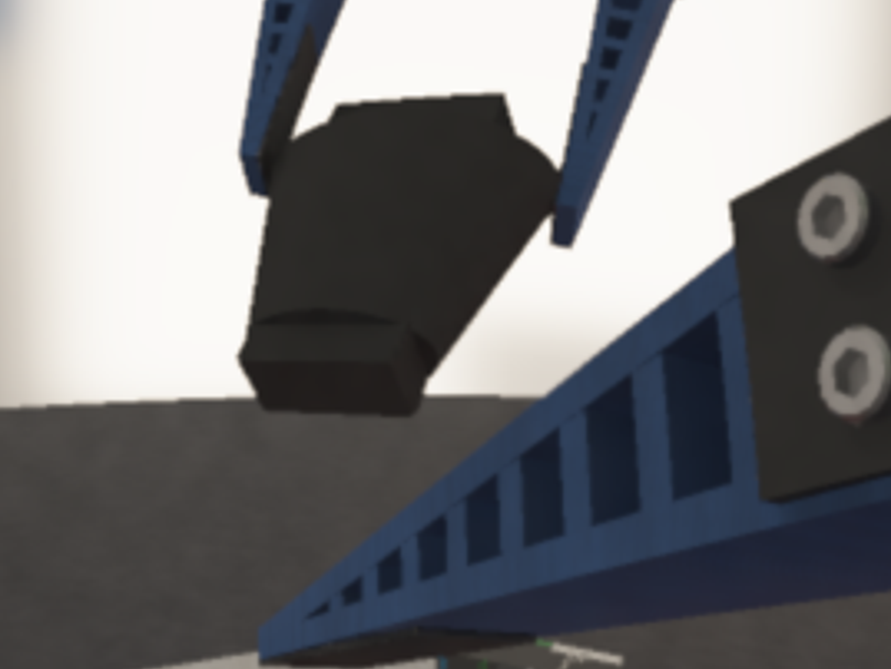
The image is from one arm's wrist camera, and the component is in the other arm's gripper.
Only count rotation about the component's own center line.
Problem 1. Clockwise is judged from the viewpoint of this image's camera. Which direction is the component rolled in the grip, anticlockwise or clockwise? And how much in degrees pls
17° anticlockwise

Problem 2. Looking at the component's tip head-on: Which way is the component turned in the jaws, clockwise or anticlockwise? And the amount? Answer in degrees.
17° anticlockwise
